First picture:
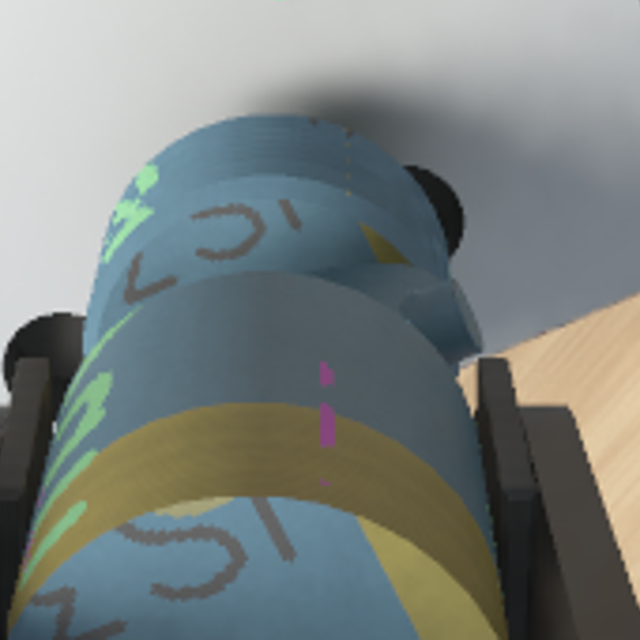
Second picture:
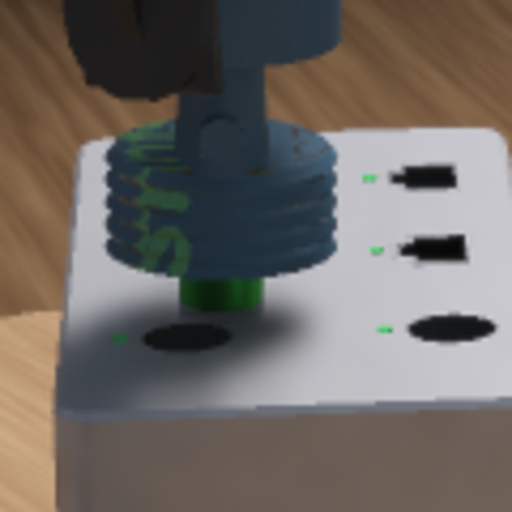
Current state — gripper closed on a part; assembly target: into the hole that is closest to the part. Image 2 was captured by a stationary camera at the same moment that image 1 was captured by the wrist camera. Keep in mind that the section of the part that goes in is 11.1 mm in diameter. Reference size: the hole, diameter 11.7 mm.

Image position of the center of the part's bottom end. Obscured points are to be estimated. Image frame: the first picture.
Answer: (276, 237)

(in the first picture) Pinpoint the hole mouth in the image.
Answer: (400, 223)

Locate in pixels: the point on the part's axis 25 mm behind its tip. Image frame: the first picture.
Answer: (269, 388)

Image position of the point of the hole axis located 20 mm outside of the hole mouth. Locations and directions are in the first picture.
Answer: (415, 344)

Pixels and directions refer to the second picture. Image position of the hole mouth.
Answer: (187, 337)

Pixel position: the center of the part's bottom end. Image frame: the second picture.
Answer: (221, 299)

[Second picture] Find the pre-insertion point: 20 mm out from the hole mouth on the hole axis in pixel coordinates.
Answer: (181, 189)

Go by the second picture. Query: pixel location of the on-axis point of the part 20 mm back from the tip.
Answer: (221, 153)

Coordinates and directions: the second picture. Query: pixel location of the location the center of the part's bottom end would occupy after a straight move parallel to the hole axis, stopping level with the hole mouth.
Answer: (221, 311)

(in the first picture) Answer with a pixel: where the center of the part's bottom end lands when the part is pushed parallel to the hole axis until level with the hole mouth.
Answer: (276, 228)

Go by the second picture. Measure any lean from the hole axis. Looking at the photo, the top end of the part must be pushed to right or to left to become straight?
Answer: left

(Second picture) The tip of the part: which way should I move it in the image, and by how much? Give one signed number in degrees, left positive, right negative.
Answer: -2°

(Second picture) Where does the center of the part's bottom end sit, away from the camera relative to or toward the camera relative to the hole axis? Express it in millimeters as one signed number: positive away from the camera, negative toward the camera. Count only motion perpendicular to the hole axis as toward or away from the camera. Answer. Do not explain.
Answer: +10.4

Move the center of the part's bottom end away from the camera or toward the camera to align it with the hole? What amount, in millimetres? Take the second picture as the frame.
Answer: 10.4 mm toward

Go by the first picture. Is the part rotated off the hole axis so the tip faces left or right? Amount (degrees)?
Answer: 1° right
